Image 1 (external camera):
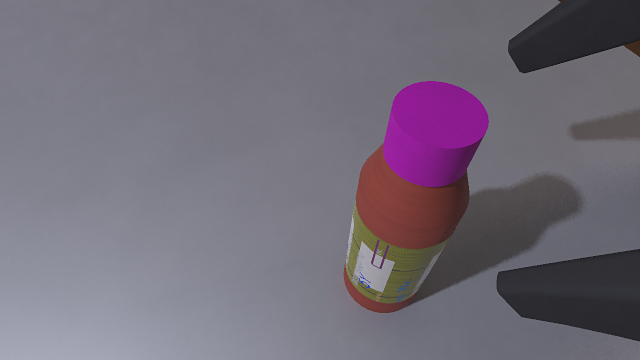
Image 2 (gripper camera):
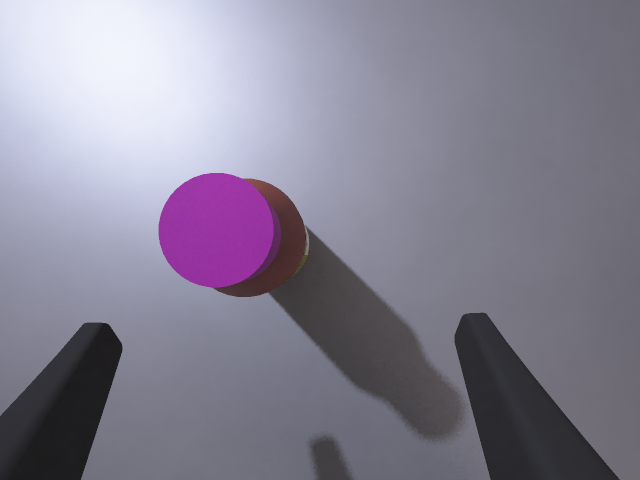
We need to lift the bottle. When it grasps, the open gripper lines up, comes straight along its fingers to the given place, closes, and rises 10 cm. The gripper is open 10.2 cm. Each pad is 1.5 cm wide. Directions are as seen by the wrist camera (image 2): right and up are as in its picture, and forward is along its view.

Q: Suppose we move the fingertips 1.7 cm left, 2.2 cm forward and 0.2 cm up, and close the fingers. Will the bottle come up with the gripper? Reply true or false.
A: false

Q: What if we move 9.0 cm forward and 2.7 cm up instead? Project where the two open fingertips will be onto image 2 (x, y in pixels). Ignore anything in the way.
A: [206, 242] and [397, 237]

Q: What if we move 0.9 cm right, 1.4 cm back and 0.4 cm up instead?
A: [122, 332] and [513, 322]

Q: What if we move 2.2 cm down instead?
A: [116, 409] and [458, 401]

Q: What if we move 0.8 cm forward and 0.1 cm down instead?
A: [129, 331] and [449, 323]
